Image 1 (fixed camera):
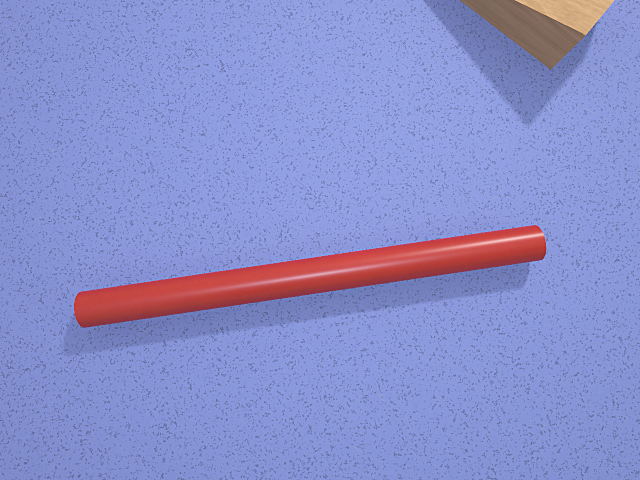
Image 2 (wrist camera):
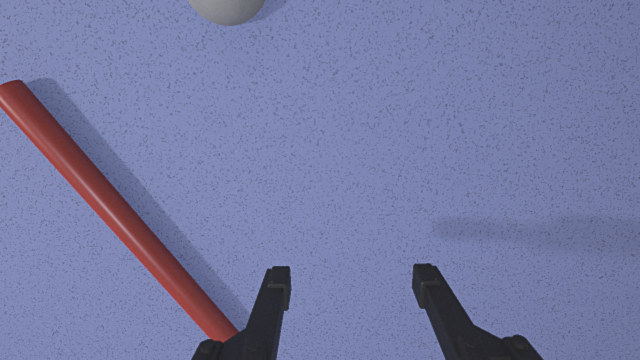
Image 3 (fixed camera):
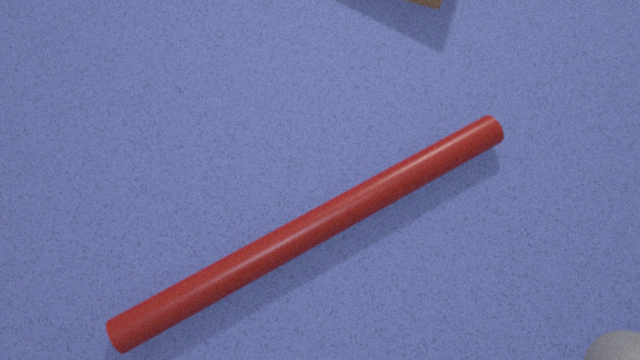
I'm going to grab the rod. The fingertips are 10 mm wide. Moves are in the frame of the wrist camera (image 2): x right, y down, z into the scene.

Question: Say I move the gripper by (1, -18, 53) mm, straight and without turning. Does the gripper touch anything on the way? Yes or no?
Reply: No

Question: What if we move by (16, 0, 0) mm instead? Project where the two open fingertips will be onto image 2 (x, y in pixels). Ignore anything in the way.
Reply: (327, 278) and (448, 275)

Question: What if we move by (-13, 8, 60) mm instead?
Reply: (277, 264) and (365, 262)

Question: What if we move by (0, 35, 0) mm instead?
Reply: (290, 355) and (412, 354)

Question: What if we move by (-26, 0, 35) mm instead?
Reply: (248, 260) and (346, 258)
